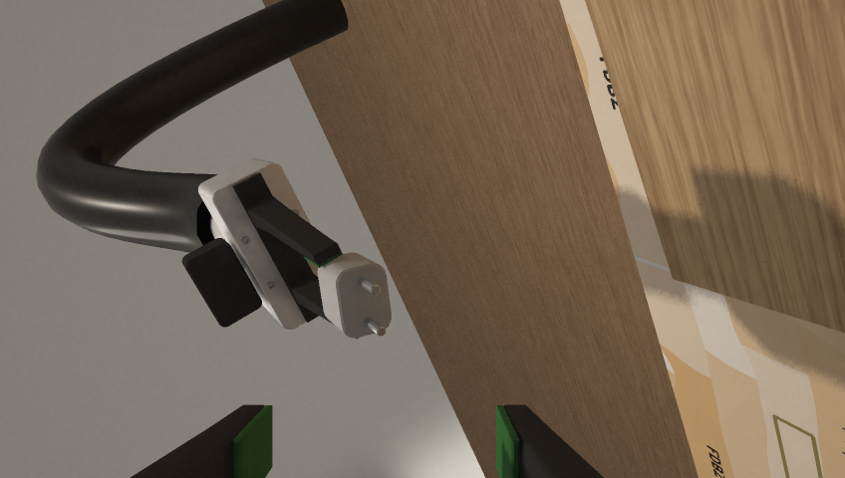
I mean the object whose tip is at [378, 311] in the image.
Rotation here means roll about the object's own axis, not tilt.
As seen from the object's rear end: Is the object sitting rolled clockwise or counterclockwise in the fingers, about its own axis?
counterclockwise
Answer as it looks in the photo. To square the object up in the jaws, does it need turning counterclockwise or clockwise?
counterclockwise
